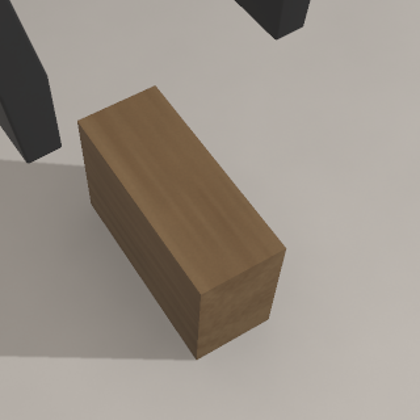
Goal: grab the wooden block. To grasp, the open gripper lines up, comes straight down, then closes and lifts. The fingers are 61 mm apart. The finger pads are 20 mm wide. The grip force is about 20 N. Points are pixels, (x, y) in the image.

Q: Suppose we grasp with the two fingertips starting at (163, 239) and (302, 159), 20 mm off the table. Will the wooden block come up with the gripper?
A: No.
